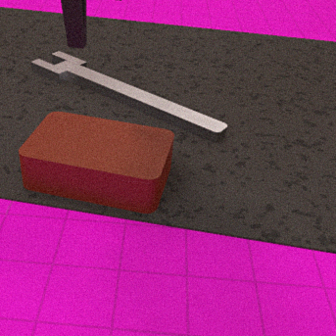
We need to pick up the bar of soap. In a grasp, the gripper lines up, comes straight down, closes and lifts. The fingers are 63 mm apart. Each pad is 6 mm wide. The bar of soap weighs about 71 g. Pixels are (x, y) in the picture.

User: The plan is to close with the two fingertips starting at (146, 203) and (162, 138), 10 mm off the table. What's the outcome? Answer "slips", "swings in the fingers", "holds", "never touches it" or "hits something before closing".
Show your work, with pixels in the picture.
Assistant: Way in: clear.
The fingers overlap it by 13 mm from their tips.
Width at the pads: 49 mm
Once gripped, the pads press on it head-on.
Weight: about 71 g
Center of mass: (99, 158), 32 mm horizontally from the middle of where it's gripped
The pads can hold that.
Answer: holds
